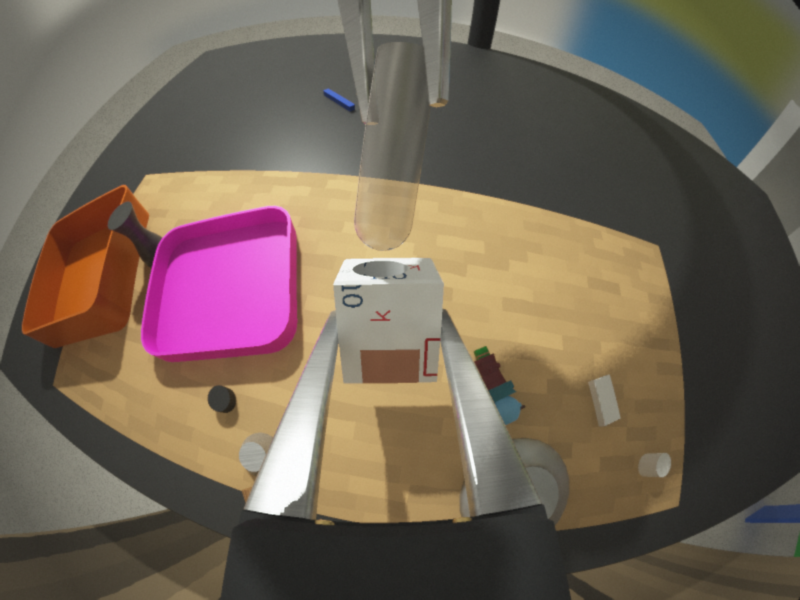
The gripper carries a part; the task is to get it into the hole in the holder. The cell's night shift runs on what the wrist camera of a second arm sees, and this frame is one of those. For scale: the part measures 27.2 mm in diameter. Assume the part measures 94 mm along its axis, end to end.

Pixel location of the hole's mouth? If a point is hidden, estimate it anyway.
(380, 268)

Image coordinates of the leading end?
(379, 249)

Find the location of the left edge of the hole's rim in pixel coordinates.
(352, 268)

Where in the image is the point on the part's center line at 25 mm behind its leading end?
(386, 197)

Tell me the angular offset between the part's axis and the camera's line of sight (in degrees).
75

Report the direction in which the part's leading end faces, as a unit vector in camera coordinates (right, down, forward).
[-0.14, 0.90, 0.42]

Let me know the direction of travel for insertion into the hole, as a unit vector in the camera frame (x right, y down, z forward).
[0.01, 0.91, 0.40]

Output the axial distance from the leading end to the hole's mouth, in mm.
11.0

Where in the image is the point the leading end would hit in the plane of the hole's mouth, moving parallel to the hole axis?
(380, 271)

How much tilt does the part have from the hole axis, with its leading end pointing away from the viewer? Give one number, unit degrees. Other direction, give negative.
1

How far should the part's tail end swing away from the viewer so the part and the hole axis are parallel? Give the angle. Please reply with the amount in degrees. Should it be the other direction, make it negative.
1

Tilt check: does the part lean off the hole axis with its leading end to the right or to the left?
left

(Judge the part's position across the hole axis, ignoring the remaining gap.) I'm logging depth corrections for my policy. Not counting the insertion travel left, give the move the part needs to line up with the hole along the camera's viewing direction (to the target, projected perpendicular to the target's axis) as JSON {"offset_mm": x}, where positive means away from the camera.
{"offset_mm": 5.1}

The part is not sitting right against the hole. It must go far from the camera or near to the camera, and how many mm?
Far from the camera, by 5.1 mm.
